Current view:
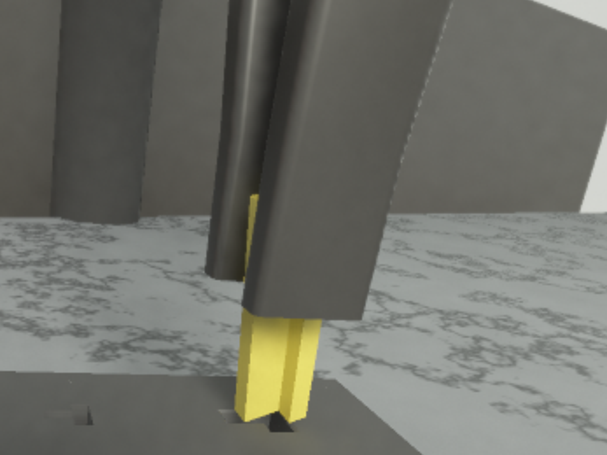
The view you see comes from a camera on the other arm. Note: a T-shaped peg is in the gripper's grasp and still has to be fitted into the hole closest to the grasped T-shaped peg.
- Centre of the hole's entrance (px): [254, 416]
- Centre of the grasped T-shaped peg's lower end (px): [264, 407]
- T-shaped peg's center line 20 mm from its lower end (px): [273, 328]
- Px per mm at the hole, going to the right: 5.0
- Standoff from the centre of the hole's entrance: 2.1 mm
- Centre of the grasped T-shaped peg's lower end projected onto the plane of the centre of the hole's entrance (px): [263, 416]
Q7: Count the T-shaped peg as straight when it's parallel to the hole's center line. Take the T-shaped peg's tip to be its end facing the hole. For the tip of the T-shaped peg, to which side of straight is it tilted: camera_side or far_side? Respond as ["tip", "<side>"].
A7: ["tip", "far_side"]
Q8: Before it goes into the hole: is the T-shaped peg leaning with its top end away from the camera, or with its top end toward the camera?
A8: toward
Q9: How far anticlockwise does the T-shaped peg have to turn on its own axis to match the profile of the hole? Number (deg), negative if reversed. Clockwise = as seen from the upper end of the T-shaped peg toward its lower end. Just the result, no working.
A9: -13.5
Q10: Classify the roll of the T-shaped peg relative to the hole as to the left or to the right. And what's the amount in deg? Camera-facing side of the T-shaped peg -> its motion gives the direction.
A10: Right, 13.5 deg
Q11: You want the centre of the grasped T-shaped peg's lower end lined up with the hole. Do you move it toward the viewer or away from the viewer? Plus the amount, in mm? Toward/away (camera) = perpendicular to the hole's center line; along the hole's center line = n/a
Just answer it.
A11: Toward, 0.7 mm
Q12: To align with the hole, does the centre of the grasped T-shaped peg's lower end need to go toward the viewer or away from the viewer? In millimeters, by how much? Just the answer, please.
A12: Toward, 0.7 mm
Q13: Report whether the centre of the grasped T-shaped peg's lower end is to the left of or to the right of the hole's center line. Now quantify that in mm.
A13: Right, 1.6 mm
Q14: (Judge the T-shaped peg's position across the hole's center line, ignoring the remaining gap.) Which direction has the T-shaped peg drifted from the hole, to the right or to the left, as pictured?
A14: It has drifted to the right.
